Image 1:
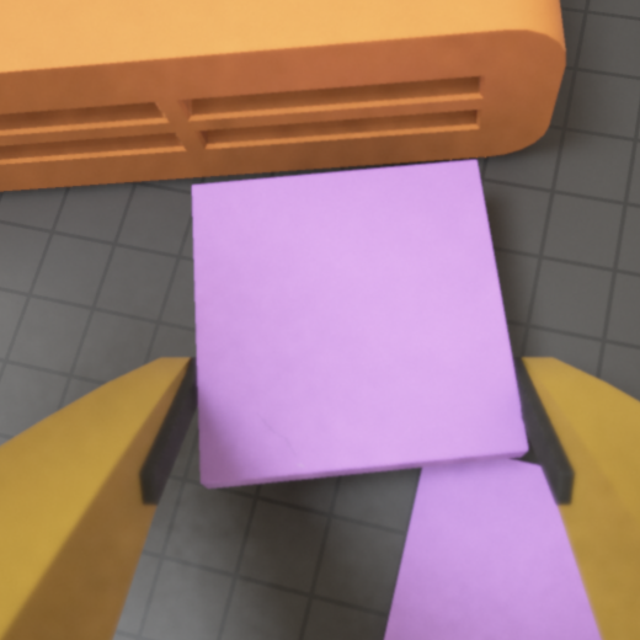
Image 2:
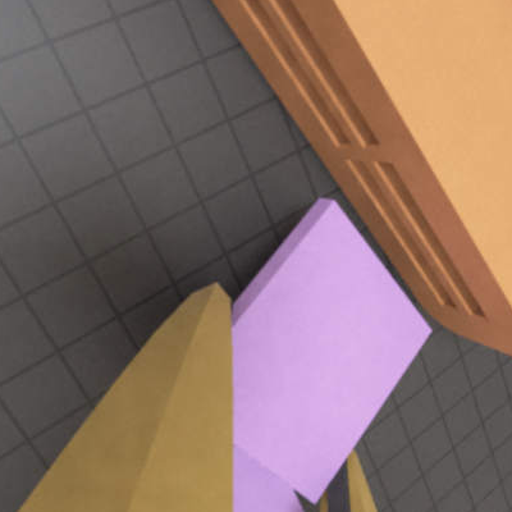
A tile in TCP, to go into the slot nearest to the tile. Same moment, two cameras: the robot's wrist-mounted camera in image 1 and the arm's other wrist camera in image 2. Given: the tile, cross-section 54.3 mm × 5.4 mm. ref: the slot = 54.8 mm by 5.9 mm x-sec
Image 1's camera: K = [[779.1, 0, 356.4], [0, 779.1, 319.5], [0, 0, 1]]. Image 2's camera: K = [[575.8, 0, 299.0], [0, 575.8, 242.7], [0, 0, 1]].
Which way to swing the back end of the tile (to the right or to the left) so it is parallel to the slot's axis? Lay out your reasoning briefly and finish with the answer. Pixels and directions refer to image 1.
Leading end at (335, 179)
50 mm back along its center line: (361, 433)
If it were straight, that would be at (341, 438)
The difference has a component of 19.8 px to the right
At about 5.79 px/mm, that's 19.8 / 5.79 = 3.4 mm
Its back end leans asin(3.4 / 50) = 4° that way, so its leading end points to the left
Answer: left
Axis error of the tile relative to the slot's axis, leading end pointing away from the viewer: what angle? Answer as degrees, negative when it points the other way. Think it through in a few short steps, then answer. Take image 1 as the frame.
Leading end at (335, 179)
50 mm back along its center line: (361, 433)
If it were straight, that would be at (341, 438)
The difference has a component of 2.9 px toward the viewer
At about 0.82 px/mm, that's 2.9 / 0.82 = 3.5 mm
Its back end leans asin(3.5 / 50) = 4° that way, so its leading end points away from the viewer
Answer: 4
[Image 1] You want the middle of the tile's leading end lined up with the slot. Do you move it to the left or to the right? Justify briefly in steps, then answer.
Leading end at (335, 179), slot at (338, 129)
Gap along the axis ≈ 11.3 mm
Pushed straight in, it lands at (334, 127)
Its miss has a component of 3.7 px to the left
Scale that way ≈ 5.06 px/mm
Offset = 3.7 / 5.06 = 0.7 mm
Answer: right
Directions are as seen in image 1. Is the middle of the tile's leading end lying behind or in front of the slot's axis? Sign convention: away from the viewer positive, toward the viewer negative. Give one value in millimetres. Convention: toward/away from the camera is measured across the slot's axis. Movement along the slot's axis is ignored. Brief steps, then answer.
Image 1: leading end at (335, 179), slot at (338, 129)
Image 2: leading end at (380, 269), slot at (406, 240)
Let g be the gap along the axis, d the offset away from image 1's camera, and s the offset to the right in image 1
s ≈ -0.7 mm
In image 1 it looks 9.2 mm out along the axis: 0.86 g + 0.5 d = 9.2
In image 2 it looks 0.1 mm across the axis (right is positive): -0.66 d + 0.75 s = 0.1
Solving: g = 11.2 mm, d = -0.9 mm
Answer: -0.9
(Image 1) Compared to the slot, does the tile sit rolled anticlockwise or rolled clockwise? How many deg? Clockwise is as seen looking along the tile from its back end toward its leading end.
clockwise, 5 deg
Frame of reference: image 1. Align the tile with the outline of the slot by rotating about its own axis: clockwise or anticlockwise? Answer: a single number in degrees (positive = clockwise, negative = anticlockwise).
-5
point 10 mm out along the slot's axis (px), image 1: (339, 175)
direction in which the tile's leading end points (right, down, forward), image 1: [-0.10, -0.93, 0.35]
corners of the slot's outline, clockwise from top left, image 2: (348, 161), (362, 162), (457, 310), (442, 305)
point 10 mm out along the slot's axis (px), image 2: (382, 266)
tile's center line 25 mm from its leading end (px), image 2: (324, 345)
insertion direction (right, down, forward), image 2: [0.68, -0.69, 0.26]
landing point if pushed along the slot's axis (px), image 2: (407, 239)
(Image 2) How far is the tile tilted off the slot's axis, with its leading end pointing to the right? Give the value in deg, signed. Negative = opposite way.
-6
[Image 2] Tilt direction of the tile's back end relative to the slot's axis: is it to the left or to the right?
right
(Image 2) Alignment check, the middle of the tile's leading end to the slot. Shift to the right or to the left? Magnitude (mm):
left, 0.1 mm
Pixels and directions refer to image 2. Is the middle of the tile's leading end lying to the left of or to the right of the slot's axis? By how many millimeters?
right, 0.1 mm
